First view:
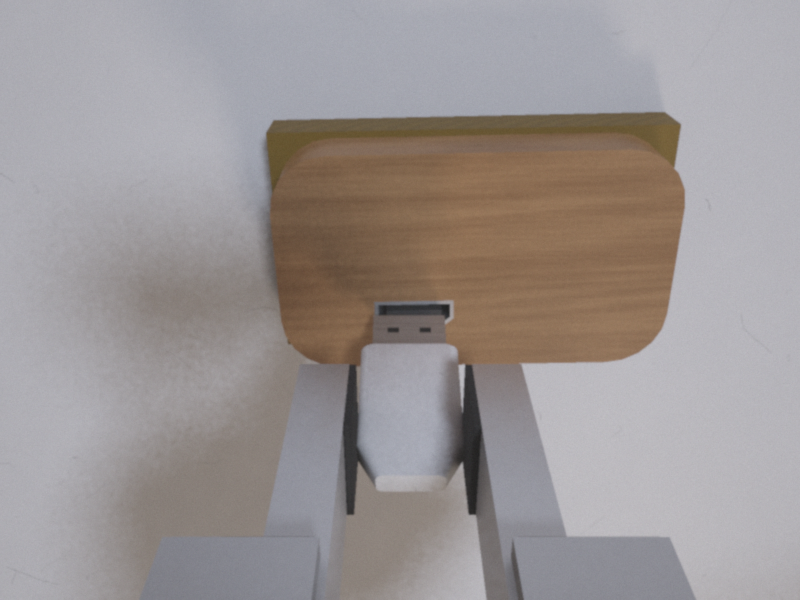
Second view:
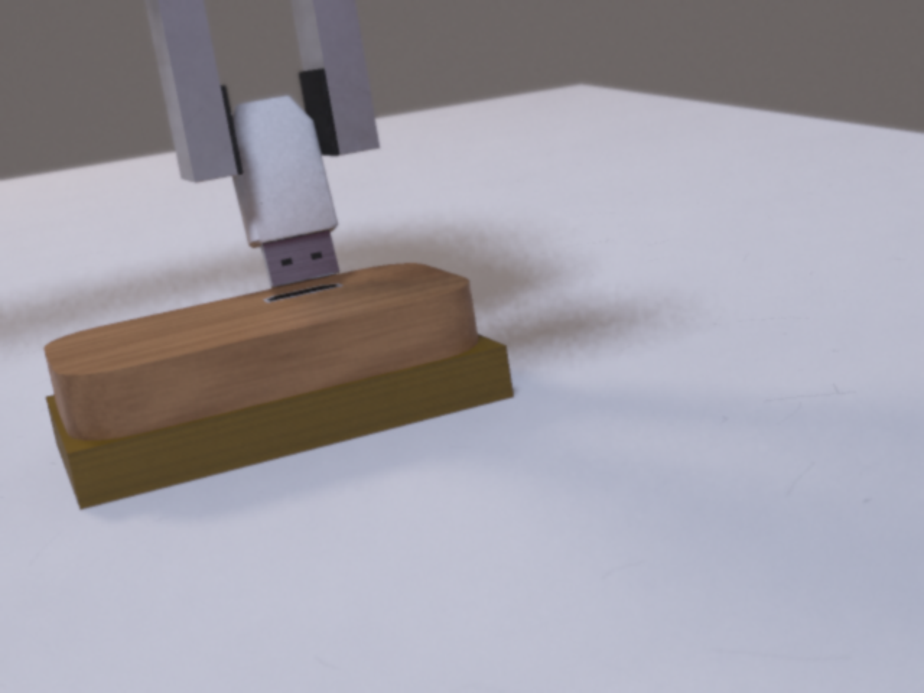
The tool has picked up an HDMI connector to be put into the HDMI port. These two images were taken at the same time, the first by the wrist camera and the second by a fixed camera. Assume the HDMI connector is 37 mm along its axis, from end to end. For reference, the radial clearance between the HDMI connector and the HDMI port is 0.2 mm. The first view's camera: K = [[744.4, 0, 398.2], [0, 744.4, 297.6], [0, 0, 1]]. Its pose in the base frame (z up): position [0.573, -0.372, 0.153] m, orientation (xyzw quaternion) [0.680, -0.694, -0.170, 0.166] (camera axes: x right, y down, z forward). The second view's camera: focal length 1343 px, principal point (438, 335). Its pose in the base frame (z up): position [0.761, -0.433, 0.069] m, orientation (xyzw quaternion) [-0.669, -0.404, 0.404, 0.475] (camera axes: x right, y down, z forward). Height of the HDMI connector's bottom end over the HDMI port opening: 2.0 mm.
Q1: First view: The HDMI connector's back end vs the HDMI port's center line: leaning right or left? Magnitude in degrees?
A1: 1° left
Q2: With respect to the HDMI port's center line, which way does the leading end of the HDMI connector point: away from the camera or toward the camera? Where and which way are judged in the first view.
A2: Toward
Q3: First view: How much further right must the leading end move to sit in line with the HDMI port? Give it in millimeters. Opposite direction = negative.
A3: 1.1
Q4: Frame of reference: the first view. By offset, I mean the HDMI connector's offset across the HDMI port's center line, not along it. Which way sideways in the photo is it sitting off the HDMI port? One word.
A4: left
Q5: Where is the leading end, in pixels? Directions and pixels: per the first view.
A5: (408, 322)
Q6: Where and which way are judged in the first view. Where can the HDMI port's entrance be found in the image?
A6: (414, 315)
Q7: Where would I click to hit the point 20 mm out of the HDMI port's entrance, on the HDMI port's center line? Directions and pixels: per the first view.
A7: (416, 369)
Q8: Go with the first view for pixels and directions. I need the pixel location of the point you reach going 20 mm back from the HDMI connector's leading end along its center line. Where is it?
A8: (409, 401)
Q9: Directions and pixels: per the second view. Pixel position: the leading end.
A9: (304, 281)
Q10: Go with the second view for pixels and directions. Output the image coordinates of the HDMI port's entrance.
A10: (302, 292)
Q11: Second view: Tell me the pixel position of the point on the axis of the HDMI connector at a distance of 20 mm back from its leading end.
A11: (281, 185)
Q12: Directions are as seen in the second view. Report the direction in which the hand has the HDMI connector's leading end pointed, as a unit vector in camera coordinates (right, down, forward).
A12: [0.24, 0.97, -0.04]
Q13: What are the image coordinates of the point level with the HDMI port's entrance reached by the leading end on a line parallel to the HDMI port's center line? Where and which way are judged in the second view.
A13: (306, 290)
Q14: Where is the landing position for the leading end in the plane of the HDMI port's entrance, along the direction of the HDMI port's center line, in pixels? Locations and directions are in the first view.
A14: (408, 317)
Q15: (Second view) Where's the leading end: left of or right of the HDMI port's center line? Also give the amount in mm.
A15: 0.9 mm right
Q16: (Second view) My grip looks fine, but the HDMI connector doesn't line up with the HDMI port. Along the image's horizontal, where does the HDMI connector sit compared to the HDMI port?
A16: To the right of it.
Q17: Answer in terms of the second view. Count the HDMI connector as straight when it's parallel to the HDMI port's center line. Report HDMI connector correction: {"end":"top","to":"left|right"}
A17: {"end":"top","to":"right"}
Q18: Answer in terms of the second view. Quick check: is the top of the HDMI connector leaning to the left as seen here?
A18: Yes.
